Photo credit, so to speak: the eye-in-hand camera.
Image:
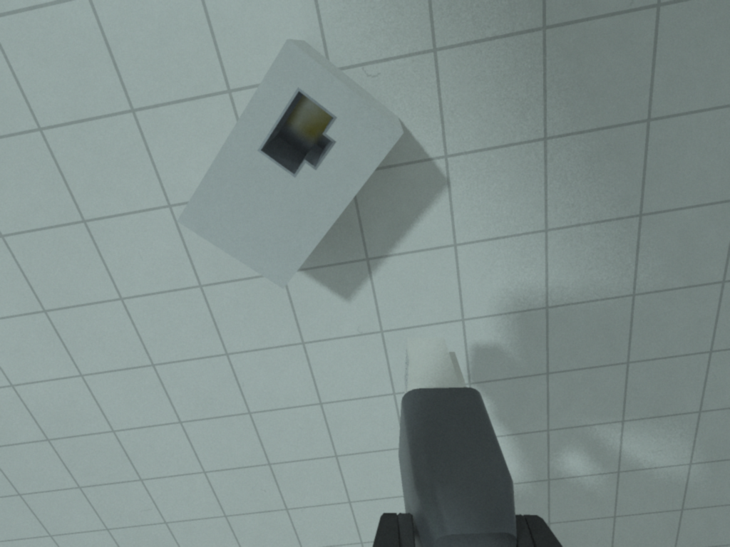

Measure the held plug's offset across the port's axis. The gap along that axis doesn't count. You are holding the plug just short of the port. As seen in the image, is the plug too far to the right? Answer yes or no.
Yes
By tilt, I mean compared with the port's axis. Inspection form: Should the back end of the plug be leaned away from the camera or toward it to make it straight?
The back end should be leaned 2° toward the camera.
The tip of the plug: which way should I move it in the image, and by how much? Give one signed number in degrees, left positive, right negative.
-3°
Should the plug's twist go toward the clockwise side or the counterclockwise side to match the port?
clockwise
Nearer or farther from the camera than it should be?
farther
